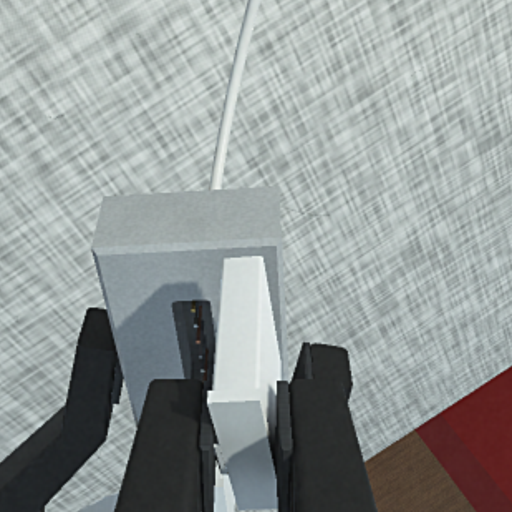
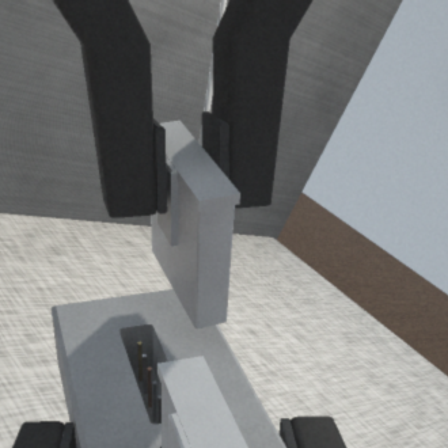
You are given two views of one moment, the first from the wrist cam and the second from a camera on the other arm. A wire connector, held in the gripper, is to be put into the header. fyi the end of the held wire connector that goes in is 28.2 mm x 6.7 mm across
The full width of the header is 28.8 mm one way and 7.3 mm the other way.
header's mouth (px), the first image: [198, 355]
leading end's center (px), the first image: [253, 313]
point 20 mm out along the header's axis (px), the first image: [193, 437]
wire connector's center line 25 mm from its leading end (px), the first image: [248, 437]
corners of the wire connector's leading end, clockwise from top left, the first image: [221, 257], [262, 254], [281, 363], [245, 365]
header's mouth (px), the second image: [151, 369]
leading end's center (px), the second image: [186, 284]
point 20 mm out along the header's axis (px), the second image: [150, 281]
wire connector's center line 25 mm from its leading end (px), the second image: [188, 176]
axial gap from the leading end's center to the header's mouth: 0.70 cm
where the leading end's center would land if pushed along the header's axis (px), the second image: [186, 311]
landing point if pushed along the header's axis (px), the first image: [253, 287]
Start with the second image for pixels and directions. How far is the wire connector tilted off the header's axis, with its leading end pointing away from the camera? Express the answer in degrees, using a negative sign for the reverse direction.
5
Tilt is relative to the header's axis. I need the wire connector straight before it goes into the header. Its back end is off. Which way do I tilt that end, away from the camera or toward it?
Away from the camera.
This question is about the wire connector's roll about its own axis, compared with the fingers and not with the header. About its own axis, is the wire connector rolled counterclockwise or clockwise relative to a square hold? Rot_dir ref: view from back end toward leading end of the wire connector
counterclockwise
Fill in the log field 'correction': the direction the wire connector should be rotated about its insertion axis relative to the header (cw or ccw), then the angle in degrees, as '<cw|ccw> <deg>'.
cw 4
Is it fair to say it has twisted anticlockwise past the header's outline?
Yes
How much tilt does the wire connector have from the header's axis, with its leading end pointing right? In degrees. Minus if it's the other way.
1
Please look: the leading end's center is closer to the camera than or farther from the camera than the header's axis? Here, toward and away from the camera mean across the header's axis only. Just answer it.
farther
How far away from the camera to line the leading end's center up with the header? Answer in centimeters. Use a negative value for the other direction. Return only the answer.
-1.93
